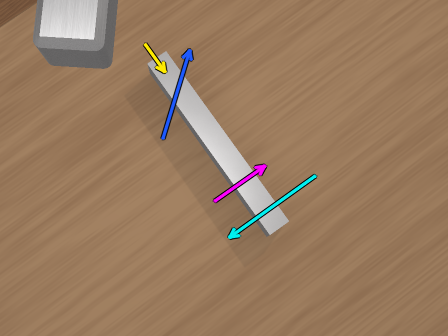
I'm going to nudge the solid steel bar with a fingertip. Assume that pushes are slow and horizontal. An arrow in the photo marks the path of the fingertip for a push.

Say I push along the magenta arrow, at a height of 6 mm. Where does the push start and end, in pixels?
From (215, 200) to (264, 166)

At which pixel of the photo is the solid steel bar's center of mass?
(216, 144)

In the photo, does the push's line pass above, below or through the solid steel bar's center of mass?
Below it

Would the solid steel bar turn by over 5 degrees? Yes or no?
Yes
